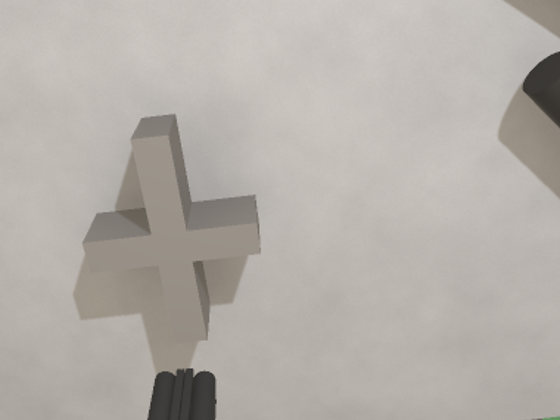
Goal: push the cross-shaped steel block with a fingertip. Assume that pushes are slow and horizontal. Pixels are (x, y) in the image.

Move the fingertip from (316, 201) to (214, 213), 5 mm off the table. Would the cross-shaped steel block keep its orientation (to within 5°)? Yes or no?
Yes
